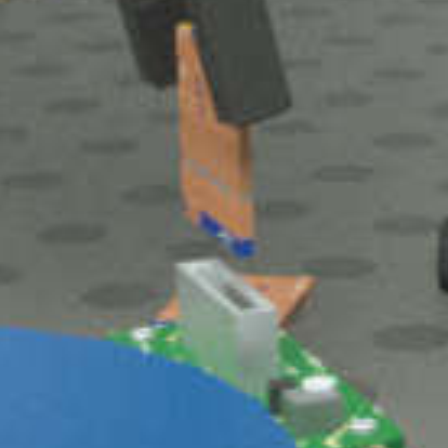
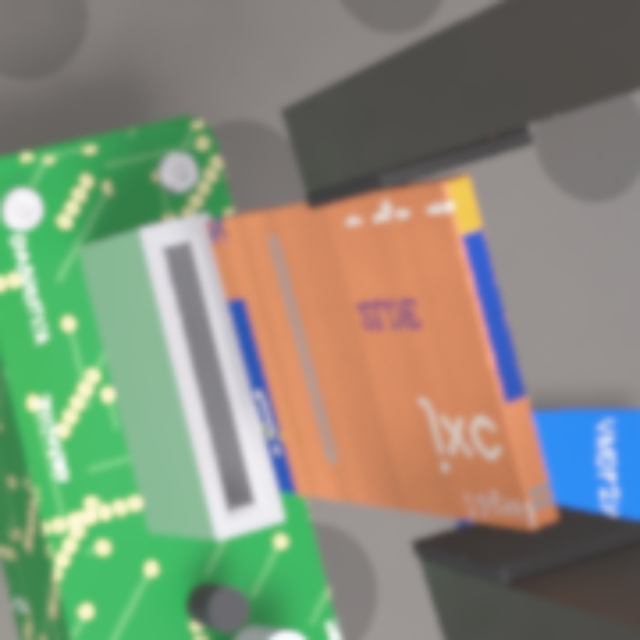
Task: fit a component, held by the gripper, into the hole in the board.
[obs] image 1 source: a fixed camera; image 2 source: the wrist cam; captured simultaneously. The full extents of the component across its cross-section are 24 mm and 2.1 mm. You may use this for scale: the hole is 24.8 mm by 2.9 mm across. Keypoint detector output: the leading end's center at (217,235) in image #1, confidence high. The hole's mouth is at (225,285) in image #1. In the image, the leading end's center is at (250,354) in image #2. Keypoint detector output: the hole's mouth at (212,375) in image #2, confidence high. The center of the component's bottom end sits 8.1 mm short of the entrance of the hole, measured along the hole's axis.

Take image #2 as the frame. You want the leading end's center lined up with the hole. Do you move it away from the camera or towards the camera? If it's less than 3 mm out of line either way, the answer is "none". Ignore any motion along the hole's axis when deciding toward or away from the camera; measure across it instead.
none
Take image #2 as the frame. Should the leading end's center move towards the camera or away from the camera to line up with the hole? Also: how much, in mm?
Away, 0.5 mm
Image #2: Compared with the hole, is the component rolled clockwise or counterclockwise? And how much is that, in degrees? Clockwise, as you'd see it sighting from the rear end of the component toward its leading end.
Counterclockwise, 3.1°
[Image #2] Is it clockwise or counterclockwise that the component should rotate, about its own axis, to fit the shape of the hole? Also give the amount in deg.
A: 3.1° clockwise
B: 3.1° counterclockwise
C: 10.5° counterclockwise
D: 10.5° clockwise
A
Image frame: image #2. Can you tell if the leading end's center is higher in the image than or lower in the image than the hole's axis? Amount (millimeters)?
Higher, 1.5 mm
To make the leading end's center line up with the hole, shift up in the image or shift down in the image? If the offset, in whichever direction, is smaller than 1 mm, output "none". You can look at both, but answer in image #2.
Down
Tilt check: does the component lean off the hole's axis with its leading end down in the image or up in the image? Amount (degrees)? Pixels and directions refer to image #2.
Up, 3.1°
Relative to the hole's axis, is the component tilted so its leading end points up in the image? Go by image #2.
Yes
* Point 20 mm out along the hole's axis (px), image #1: (219,165)
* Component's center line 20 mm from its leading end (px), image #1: (214,116)
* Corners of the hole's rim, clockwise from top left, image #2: (165,246), (193,239), (259,504), (231,512)
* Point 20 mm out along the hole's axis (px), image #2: (336,364)
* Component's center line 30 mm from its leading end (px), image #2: (483,352)
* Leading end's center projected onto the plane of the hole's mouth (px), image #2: (205,359)
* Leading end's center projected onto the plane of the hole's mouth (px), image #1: (220,283)
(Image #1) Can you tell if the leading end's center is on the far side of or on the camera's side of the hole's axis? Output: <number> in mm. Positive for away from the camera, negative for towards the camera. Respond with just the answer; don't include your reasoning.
1.4
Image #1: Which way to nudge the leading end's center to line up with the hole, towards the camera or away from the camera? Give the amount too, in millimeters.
Towards, 1.4 mm
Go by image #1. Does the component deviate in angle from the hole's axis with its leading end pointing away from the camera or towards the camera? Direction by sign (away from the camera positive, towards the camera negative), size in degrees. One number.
3.0
